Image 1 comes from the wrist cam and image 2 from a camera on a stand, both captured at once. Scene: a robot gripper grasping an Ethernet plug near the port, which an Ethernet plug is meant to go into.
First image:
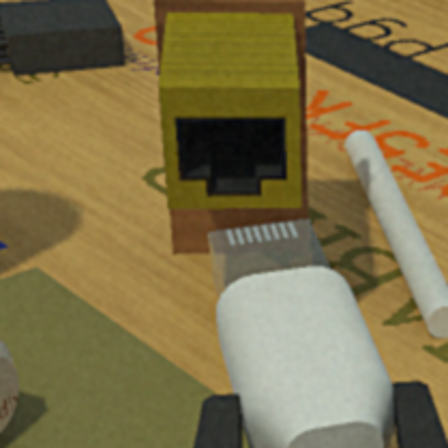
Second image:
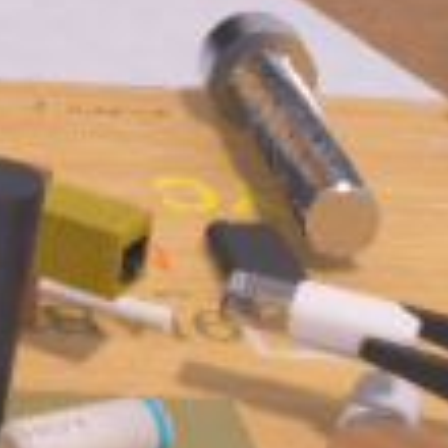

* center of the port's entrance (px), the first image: [232, 149]
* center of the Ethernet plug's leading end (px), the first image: [261, 249]
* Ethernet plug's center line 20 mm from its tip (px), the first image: [293, 340]
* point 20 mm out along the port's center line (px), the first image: [231, 222]
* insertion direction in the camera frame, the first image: [-0.14, -0.57, 0.81]
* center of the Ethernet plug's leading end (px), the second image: [226, 293]
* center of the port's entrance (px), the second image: [133, 256]
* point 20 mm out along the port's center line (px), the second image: [217, 284]
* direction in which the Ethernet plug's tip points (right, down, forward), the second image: [-0.89, -0.19, 0.41]
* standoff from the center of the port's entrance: 2.13 cm
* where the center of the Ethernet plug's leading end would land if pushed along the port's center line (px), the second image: [138, 263]
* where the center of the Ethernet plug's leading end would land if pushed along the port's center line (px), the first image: [259, 170]

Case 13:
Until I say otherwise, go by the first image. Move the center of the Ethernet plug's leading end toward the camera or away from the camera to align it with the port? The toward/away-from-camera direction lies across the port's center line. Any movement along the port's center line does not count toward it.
toward

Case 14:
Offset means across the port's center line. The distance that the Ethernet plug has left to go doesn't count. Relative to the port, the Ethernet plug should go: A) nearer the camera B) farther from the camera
A

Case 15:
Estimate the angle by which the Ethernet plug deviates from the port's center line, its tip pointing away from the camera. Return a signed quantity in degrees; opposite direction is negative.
0

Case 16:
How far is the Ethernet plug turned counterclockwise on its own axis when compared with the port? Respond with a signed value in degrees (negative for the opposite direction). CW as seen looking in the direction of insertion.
3

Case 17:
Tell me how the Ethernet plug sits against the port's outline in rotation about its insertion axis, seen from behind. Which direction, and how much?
Counterclockwise, 3 degrees

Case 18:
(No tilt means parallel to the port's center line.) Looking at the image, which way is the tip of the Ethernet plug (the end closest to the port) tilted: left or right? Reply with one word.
left

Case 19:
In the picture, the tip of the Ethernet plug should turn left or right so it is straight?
right

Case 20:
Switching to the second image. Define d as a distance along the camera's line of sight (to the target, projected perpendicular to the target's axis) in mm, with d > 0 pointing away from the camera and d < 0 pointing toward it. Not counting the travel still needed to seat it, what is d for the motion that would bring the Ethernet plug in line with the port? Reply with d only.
-4.2

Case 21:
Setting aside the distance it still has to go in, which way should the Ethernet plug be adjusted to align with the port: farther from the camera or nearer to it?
Nearer
